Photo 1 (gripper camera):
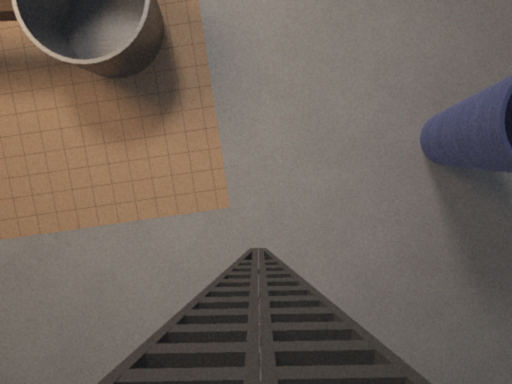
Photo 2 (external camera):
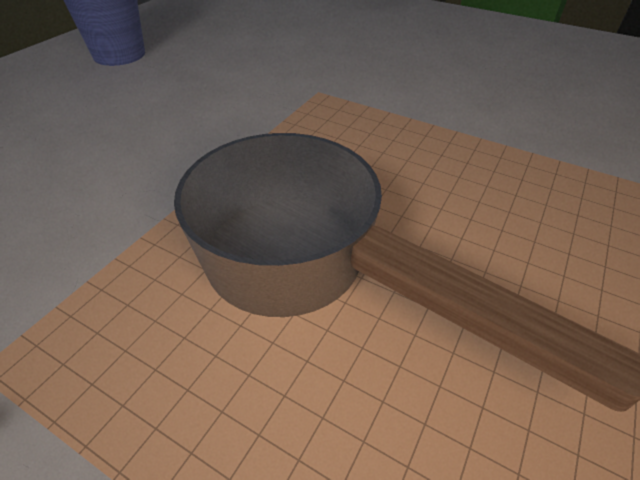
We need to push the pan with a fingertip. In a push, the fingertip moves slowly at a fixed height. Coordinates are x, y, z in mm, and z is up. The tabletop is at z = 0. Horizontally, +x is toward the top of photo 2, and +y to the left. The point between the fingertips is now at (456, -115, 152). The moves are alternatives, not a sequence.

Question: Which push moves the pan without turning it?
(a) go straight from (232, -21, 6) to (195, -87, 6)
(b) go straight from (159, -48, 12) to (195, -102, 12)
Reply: (b)

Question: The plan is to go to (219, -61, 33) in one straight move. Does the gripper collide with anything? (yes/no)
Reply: yes

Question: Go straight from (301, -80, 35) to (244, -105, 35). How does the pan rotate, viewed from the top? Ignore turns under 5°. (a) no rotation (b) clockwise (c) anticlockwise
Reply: a

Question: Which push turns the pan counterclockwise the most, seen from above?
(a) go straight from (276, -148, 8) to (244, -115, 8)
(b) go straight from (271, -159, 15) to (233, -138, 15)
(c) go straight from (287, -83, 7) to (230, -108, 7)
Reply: (a)
